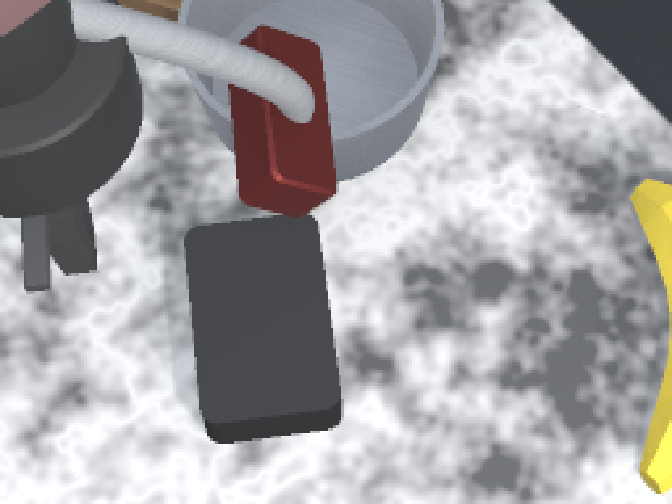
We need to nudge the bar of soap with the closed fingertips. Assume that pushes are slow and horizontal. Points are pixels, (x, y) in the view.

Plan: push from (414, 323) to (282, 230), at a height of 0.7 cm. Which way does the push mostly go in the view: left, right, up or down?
left

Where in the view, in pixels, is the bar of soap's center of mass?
(262, 326)

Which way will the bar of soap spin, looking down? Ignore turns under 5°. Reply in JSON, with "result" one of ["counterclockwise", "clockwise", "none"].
{"result": "counterclockwise"}
